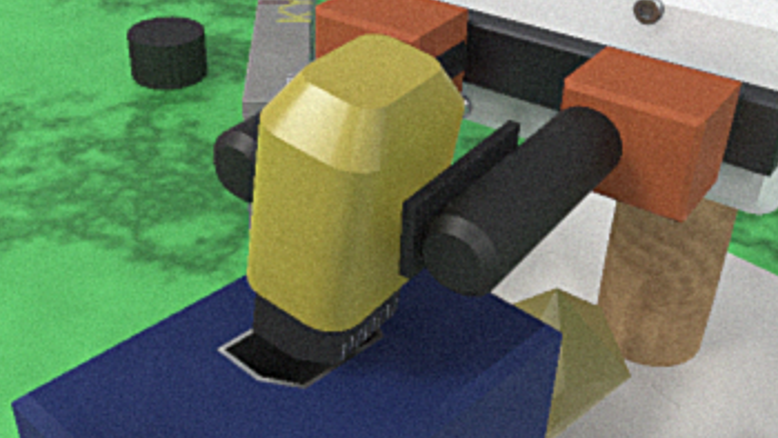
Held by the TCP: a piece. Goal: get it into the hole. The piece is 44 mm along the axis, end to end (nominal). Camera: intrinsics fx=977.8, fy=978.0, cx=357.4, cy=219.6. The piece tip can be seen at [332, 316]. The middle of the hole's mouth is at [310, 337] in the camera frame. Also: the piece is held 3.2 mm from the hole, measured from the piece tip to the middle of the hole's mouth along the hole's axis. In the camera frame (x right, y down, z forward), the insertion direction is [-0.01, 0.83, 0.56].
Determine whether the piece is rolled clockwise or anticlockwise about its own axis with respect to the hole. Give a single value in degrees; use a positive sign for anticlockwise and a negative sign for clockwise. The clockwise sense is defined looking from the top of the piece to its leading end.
9
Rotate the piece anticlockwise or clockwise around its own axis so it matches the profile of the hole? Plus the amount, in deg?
clockwise, 9 degrees
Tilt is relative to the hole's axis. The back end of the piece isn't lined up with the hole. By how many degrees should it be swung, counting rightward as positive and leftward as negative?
-7°
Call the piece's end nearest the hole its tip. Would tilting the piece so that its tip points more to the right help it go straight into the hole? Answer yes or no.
yes
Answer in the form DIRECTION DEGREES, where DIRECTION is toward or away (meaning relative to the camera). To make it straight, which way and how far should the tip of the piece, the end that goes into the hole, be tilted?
toward 5
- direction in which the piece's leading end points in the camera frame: [-0.13, 0.77, 0.62]
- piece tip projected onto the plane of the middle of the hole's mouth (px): [332, 332]
